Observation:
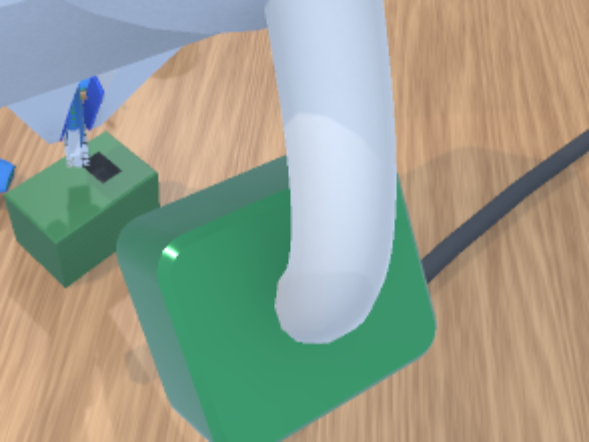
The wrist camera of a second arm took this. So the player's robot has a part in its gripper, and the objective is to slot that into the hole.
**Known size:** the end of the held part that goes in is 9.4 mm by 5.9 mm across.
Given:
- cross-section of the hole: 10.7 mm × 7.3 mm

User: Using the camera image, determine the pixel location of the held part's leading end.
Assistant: (78, 155)

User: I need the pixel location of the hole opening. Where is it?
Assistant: (100, 167)

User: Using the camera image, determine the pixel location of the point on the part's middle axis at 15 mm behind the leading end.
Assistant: (73, 118)

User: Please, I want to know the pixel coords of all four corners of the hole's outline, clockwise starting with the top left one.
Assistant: (79, 163), (98, 151), (122, 170), (102, 183)

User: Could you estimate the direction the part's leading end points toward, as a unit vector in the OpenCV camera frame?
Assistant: [-0.10, 0.66, 0.74]

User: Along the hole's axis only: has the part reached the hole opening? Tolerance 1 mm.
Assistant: No

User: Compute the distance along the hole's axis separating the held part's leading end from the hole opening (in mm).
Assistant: 9 mm

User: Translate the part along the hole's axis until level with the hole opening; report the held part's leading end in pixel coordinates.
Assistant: (81, 176)

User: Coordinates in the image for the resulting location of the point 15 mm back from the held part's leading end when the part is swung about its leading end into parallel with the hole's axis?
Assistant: (72, 118)

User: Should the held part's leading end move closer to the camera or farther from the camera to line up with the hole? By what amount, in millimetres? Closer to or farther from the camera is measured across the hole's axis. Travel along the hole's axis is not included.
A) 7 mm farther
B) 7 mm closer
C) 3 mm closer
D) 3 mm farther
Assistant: D

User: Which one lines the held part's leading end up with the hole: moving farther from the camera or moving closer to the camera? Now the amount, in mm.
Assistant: Farther, 3 mm

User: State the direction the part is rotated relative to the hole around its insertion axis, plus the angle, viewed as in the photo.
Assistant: clockwise, 35.5°

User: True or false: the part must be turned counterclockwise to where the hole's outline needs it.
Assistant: True

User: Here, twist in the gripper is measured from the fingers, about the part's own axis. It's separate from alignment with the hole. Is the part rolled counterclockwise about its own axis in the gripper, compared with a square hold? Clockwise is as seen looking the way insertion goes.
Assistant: No

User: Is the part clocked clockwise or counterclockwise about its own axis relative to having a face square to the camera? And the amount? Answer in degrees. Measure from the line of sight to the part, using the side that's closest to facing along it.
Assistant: Clockwise, 2.5°
